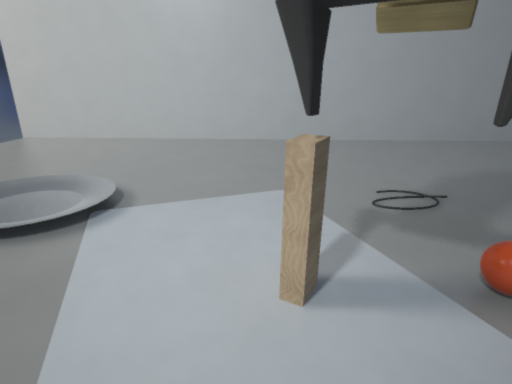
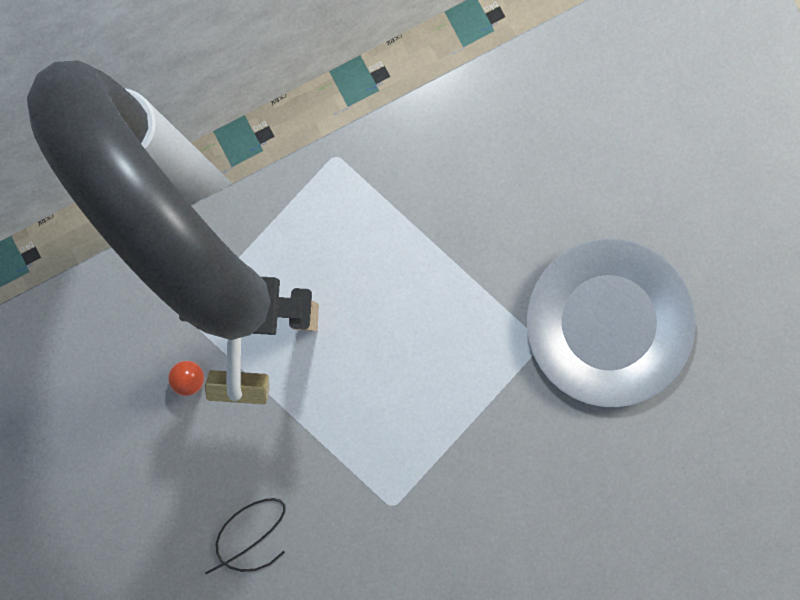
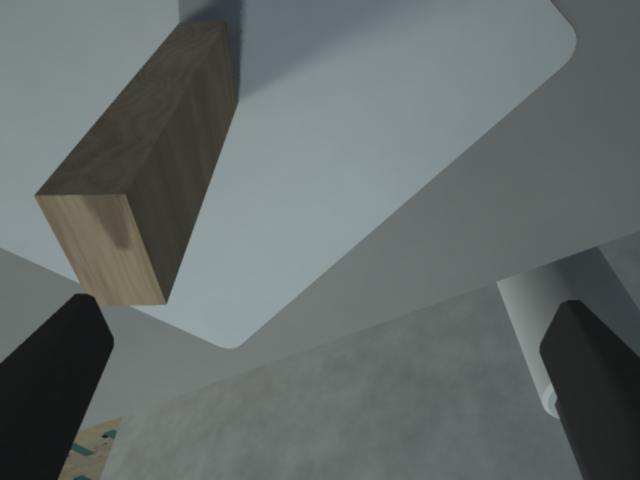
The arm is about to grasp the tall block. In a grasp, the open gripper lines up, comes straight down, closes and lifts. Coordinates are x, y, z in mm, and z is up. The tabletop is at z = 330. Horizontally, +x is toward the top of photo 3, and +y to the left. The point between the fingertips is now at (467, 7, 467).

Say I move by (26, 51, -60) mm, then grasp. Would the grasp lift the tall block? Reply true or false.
true

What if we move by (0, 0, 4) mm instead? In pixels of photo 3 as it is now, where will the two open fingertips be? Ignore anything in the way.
(96, 334) and (557, 341)
